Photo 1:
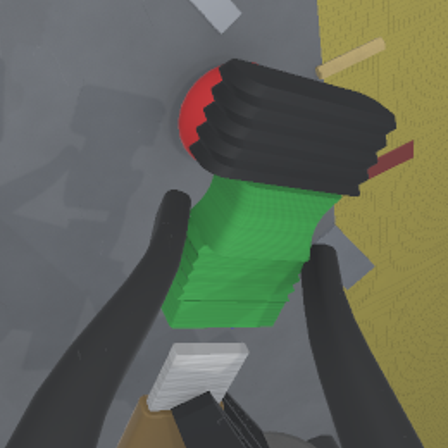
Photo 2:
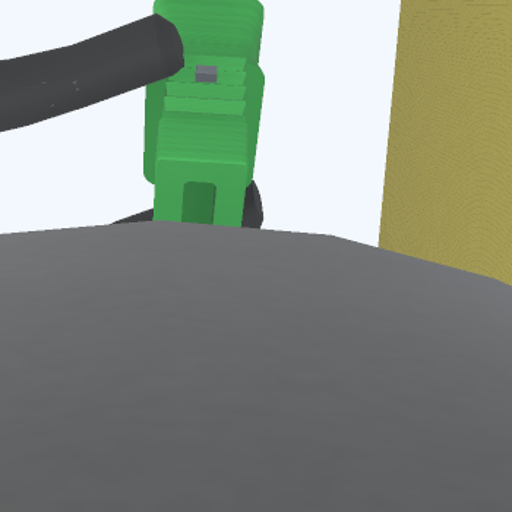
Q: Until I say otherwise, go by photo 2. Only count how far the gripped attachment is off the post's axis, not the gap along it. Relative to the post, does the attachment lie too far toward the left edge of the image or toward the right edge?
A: It lies too far toward the right edge.
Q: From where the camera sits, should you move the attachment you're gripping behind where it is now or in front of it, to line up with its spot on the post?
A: In front
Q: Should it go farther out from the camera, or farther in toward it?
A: Farther in toward the camera, 0.7 mm.
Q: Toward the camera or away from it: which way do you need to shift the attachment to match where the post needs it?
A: Toward
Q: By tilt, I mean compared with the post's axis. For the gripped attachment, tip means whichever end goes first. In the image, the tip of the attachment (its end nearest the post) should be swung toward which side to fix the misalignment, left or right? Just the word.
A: right
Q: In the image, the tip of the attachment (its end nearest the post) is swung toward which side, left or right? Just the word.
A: left
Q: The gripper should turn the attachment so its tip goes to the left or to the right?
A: So the tip goes to the right.
